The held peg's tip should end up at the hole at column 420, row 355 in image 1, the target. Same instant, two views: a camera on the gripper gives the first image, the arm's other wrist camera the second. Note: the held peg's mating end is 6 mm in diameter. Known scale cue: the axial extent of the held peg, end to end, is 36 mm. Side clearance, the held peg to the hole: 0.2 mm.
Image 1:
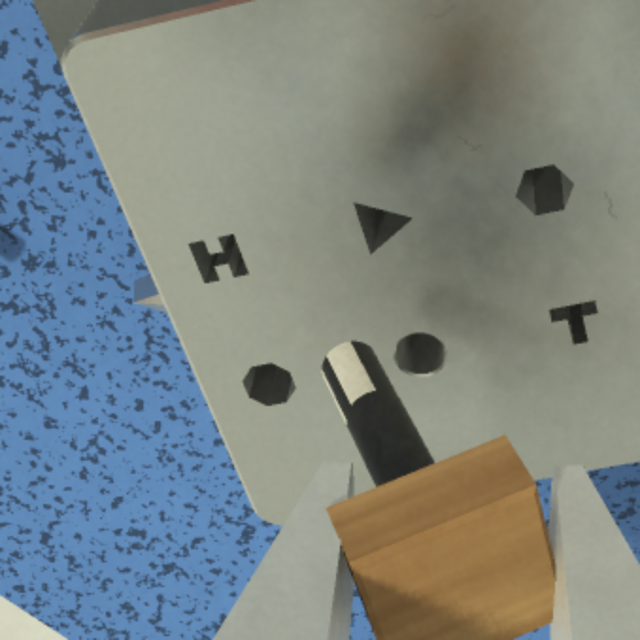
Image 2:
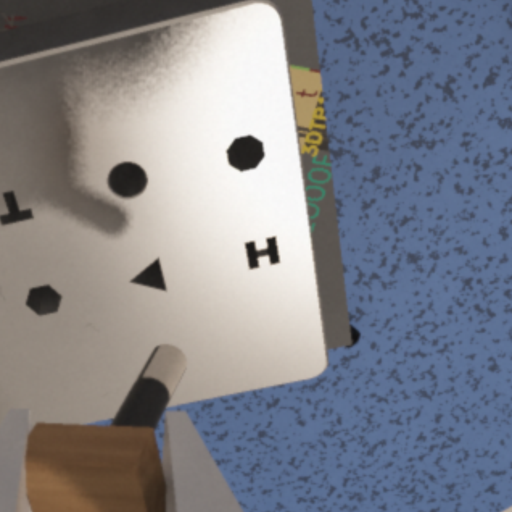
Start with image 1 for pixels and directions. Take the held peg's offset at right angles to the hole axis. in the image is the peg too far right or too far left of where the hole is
too far left
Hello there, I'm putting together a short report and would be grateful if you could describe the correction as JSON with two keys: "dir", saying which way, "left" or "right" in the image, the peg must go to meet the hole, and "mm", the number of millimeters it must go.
{"dir": "right", "mm": 8.1}
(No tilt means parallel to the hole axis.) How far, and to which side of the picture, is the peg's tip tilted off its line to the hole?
20° to the left
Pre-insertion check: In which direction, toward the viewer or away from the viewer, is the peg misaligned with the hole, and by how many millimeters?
Toward the viewer, 17.1 mm
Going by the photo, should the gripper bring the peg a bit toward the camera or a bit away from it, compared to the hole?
A bit away from the camera, 17.1 mm.
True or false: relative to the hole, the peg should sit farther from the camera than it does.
True
